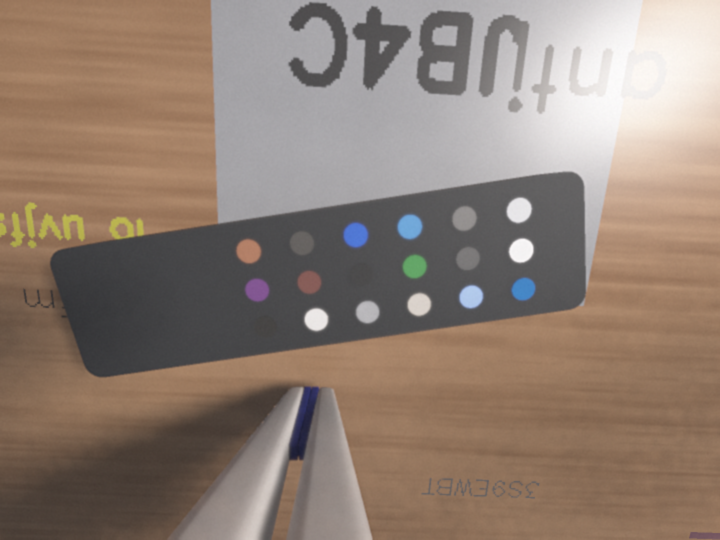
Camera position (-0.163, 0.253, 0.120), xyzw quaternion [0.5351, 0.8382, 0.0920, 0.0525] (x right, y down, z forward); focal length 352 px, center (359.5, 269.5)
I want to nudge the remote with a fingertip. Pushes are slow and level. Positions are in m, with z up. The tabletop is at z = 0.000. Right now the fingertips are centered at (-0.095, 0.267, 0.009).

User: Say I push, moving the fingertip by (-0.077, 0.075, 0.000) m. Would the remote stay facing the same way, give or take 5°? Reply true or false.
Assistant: true

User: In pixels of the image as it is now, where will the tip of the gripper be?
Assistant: (613, 286)

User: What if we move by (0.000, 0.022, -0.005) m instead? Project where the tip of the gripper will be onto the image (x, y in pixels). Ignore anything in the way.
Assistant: (367, 406)
